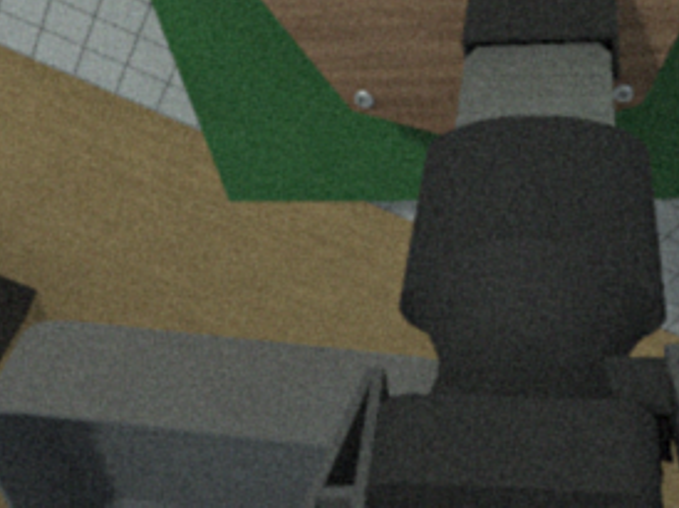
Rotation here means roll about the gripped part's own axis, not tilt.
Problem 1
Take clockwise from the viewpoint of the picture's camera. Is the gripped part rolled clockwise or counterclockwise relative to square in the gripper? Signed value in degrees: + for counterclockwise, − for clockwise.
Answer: 1
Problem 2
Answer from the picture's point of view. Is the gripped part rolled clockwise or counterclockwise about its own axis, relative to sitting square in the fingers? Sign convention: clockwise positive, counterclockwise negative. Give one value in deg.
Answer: -1
